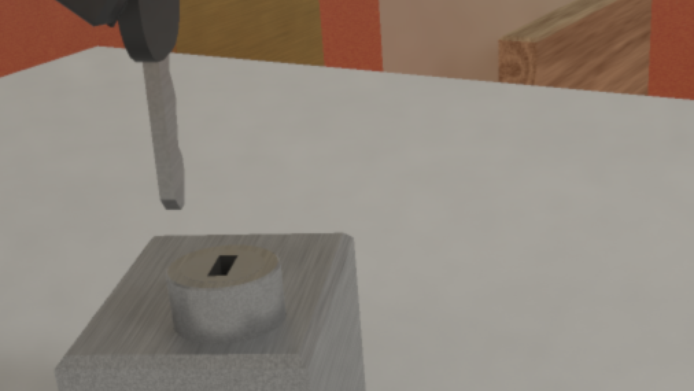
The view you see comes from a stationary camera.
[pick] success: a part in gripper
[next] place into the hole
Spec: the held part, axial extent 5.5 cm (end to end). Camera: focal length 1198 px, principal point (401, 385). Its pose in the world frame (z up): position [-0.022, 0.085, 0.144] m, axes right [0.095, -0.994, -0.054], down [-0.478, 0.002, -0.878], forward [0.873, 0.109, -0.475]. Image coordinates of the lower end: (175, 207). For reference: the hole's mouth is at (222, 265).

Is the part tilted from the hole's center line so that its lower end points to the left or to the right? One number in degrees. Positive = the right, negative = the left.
-1.5
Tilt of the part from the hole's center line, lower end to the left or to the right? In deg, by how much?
left, 1.5 degrees
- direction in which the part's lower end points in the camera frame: [0.03, 0.88, 0.48]
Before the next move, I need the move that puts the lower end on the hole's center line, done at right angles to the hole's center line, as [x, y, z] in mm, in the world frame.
[-7.6, -9.5, 0.0]
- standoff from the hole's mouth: 8 mm
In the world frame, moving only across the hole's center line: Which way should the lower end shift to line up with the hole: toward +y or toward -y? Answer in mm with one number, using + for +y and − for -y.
-10
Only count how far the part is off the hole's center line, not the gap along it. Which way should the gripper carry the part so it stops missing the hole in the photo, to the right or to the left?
It should carry it to the right.
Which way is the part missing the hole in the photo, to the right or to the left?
It's missing it to the left.
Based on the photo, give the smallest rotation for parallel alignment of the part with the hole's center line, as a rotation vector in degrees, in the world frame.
[-2, 0, 0]
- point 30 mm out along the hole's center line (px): (200, 98)
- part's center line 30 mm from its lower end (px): (154, 38)
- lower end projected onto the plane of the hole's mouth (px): (181, 250)
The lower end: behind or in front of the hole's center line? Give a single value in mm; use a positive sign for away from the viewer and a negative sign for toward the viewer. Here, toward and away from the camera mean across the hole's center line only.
+10
